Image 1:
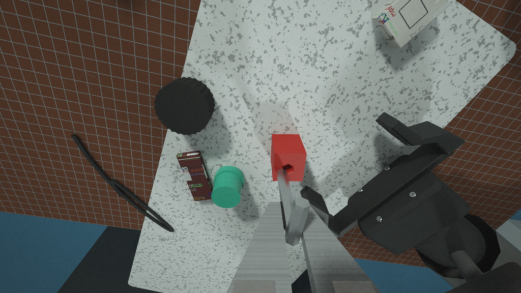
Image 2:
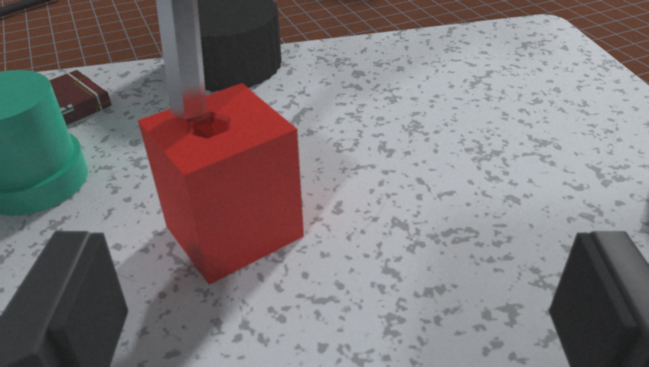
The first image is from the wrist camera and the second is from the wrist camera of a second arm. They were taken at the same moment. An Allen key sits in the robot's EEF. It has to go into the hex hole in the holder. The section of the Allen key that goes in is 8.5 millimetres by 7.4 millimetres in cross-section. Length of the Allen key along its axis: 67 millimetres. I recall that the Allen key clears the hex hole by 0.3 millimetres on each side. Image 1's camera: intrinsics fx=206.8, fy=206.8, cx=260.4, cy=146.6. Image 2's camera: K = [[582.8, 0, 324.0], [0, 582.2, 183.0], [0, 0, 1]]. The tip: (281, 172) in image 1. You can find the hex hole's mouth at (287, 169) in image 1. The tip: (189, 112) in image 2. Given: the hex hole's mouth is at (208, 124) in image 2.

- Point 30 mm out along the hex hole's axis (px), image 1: (293, 194)
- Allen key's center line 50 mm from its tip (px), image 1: (289, 216)
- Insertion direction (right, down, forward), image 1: [-0.01, -0.50, 0.87]
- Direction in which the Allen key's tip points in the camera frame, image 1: [-0.01, -0.42, 0.91]
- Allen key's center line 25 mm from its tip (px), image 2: (177, 6)
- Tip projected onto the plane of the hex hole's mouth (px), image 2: (190, 117)
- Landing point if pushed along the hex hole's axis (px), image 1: (281, 171)

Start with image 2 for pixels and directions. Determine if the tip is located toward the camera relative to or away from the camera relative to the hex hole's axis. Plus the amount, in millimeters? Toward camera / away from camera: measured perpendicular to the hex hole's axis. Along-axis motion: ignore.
Away, 4.2 mm

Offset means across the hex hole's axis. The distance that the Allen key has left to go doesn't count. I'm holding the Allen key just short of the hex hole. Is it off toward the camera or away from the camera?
It's off away from the camera.

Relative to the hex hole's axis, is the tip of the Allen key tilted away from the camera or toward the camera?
Toward

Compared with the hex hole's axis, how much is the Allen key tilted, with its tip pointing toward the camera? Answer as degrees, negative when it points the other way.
+2

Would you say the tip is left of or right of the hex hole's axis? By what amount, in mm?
Left, 3.9 mm

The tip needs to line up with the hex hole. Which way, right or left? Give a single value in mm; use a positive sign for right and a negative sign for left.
+3.9

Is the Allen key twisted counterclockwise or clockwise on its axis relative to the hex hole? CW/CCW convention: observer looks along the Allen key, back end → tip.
Clockwise

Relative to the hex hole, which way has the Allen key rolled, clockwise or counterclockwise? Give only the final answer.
Clockwise
